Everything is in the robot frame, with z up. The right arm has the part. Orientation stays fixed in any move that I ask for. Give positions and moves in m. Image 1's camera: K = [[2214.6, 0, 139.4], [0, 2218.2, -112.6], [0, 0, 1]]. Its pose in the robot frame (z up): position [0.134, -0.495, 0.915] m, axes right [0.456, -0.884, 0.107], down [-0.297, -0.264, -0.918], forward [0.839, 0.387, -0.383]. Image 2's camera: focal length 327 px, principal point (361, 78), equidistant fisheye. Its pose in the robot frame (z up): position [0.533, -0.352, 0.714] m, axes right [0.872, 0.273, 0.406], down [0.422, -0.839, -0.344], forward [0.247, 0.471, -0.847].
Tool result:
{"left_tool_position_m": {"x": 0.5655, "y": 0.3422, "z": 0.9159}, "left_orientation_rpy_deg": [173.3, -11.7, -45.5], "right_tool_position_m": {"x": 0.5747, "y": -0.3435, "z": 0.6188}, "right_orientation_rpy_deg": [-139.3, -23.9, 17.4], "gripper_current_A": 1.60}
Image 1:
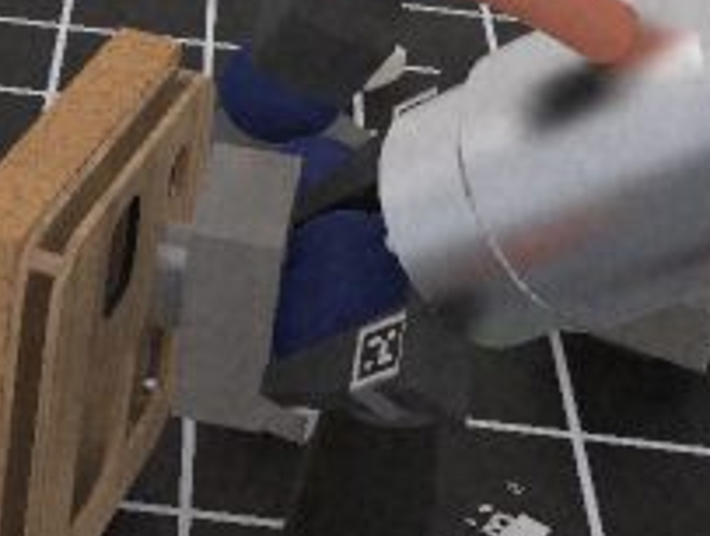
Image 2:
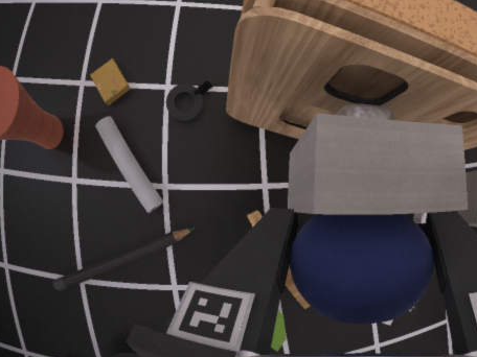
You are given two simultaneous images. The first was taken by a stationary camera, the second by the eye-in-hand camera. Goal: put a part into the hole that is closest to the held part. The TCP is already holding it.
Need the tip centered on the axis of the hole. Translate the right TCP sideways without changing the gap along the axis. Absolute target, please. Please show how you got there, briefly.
Now at {"x": 0.5747, "y": -0.3435, "z": 0.6188}
Move by {"x": -0.0013, "y": -0.0002, "z": 0.0021}
x: 0.5747 - 0.0013 = 0.5734
y: -0.3435 - 0.0002 = -0.3437
z: 0.6188 + 0.0021 = 0.6209
So: {"x": 0.5734, "y": -0.3437, "z": 0.6209}

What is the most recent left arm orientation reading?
[173.3, -11.7, -45.5]
